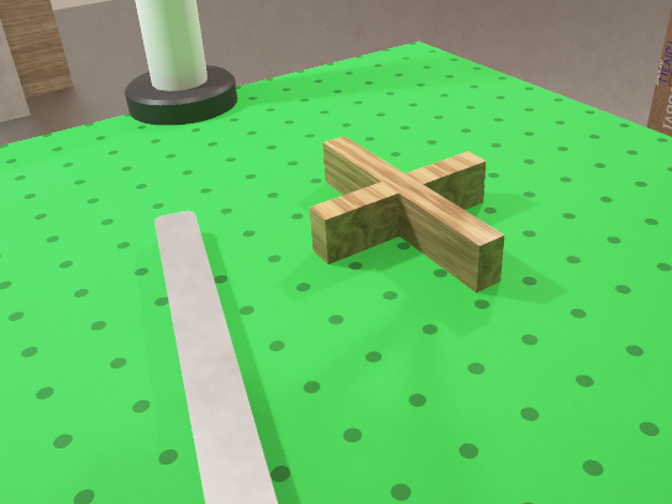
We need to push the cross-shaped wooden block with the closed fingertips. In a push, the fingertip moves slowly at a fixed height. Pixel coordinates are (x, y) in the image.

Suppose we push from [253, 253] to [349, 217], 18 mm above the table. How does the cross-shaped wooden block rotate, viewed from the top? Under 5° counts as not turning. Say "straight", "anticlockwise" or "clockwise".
straight
